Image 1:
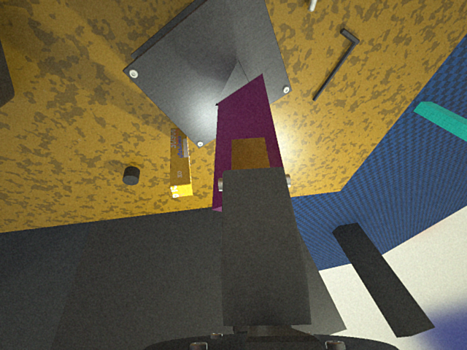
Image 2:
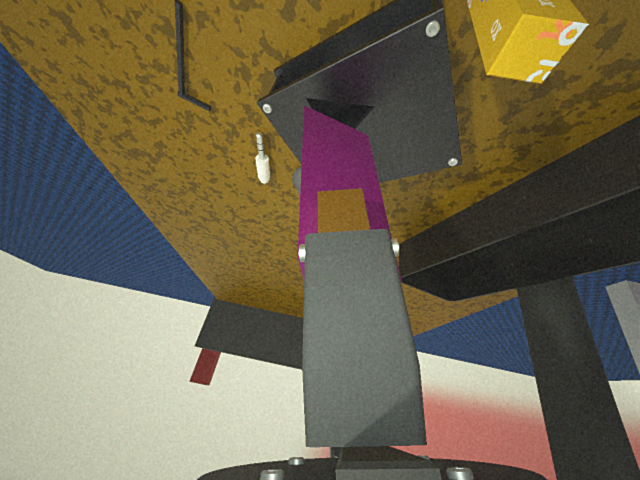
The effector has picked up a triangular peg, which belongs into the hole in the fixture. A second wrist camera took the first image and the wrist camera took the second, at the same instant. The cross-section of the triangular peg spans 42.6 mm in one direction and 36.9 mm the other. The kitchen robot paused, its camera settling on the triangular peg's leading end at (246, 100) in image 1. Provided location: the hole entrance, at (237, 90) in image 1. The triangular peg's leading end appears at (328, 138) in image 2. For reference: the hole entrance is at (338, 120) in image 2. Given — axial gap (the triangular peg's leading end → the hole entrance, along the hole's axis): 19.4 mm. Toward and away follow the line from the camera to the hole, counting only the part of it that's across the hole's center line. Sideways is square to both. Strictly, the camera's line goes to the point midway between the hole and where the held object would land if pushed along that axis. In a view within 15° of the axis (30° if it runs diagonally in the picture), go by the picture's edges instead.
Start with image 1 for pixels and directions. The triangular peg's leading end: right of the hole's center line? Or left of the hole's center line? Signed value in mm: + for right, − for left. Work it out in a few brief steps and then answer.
Tip at (246, 100), hole at (237, 90)
Gap along the axis ≈ 19.4 mm
Pushed straight in, it lands at (241, 90)
Its miss has a component of 3.1 px right
Scale that way ≈ 1.13 px/mm
Offset = 3.1 / 1.13 = 2.7 mm
Answer: +2.7
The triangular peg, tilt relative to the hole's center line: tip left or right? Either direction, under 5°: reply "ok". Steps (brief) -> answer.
Tip at (246, 100)
30 mm back along its center line: (249, 122)
If it were straight, that would be at (257, 118)
The difference has a component of 9.3 px left
At about 1.37 px/mm, that's 9.3 / 1.37 = 6.8 mm
Its tail end leans asin(6.8 / 30) = 13° that way, so its tip points right
Answer: Right
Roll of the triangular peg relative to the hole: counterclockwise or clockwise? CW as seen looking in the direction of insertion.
Clockwise
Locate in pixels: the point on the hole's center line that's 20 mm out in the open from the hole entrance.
(243, 100)
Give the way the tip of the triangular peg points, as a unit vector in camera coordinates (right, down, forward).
[-0.02, -0.80, 0.60]
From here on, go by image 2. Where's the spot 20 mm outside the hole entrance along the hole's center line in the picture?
(333, 140)
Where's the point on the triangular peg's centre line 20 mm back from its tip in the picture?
(329, 158)
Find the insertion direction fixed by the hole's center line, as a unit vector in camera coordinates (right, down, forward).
[0.18, -0.85, 0.50]
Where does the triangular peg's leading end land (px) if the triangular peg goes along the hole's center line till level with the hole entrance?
(333, 119)
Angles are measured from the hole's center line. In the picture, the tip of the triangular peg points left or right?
left
